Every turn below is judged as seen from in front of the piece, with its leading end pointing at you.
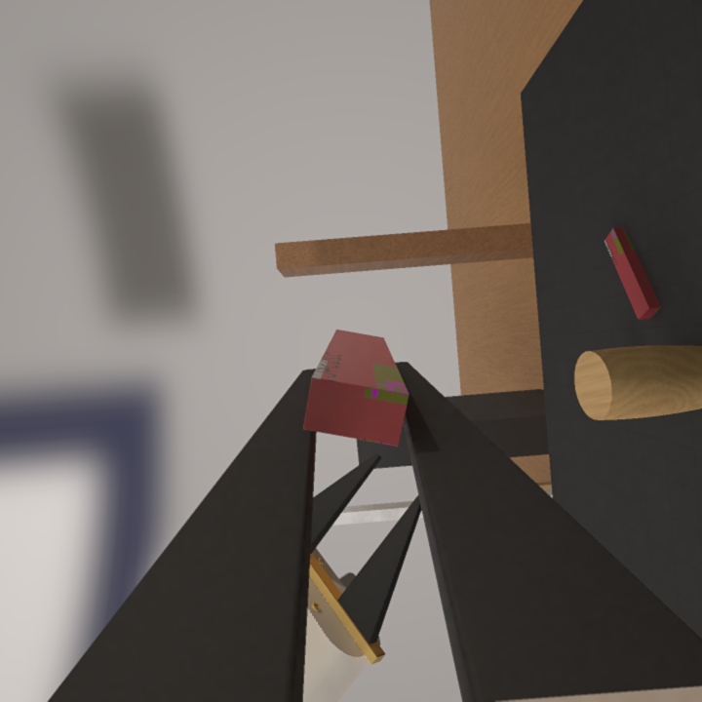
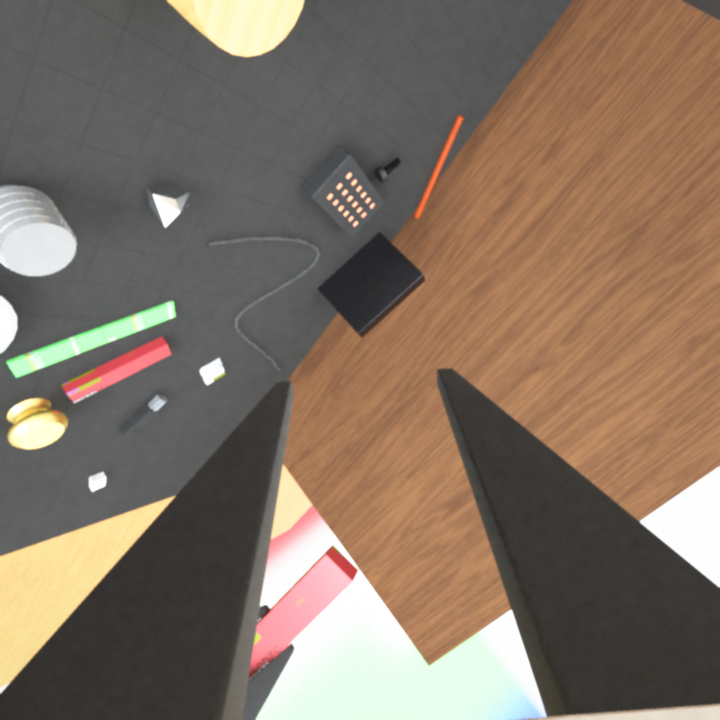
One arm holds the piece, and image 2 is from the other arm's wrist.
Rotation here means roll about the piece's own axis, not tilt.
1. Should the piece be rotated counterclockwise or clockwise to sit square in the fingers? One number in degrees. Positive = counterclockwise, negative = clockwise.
-14.5

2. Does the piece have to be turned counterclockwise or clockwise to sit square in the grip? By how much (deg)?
14.5° clockwise

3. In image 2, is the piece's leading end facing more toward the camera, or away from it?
Toward
